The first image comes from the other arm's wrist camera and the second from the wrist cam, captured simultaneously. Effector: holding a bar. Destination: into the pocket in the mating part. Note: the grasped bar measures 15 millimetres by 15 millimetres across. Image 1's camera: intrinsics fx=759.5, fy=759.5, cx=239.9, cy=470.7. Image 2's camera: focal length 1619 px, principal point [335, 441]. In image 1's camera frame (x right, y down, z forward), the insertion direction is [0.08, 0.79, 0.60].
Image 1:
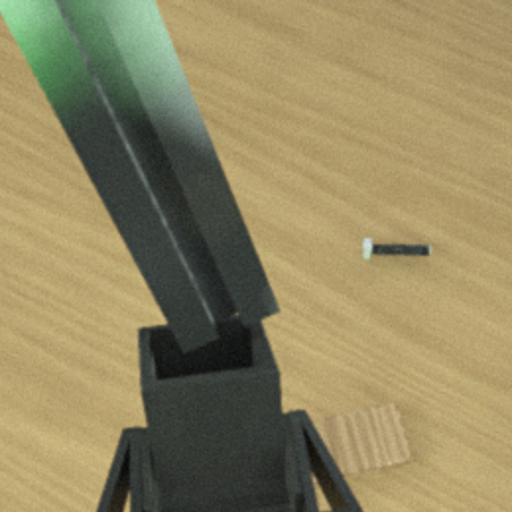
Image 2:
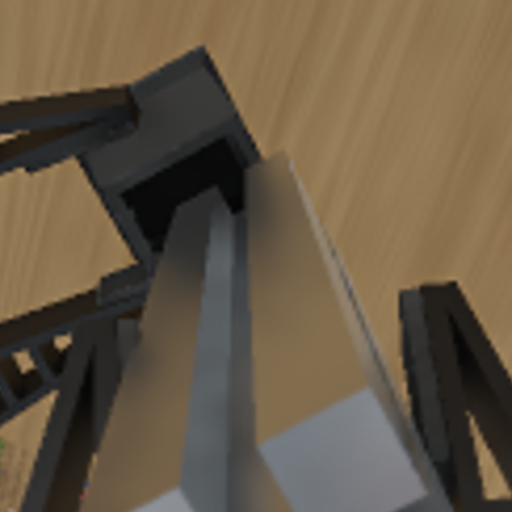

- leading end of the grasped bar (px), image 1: [224, 306]
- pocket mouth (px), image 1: [203, 347]
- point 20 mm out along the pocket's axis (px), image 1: [187, 210]
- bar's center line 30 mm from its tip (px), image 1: [132, 110]
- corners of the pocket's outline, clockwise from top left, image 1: [148, 330], [249, 317], [265, 365], [152, 381]
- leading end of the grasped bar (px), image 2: [259, 231]
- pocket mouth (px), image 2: [204, 215]
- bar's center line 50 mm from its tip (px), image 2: [266, 300]
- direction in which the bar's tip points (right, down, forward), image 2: [-0.06, -0.25, 0.97]
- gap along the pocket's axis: 3.6 mm
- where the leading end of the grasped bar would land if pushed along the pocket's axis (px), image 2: [253, 221]
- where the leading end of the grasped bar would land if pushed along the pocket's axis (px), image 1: [226, 328]

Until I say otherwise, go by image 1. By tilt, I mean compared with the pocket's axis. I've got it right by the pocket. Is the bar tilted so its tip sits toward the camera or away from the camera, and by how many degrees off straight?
Tip away from the camera, 6.4°

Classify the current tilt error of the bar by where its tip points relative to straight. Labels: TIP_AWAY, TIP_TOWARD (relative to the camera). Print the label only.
TIP_AWAY

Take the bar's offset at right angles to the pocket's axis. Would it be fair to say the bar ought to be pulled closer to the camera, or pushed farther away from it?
pulled

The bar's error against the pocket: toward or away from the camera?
Away

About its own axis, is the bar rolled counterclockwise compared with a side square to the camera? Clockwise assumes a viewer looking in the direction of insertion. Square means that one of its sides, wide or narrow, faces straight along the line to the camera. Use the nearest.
no

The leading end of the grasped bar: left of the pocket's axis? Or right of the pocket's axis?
right

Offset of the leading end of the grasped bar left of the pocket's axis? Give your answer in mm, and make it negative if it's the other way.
-3.6

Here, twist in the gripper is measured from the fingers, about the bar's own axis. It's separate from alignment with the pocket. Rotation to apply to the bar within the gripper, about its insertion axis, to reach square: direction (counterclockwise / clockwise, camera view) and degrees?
clockwise, 22.4°
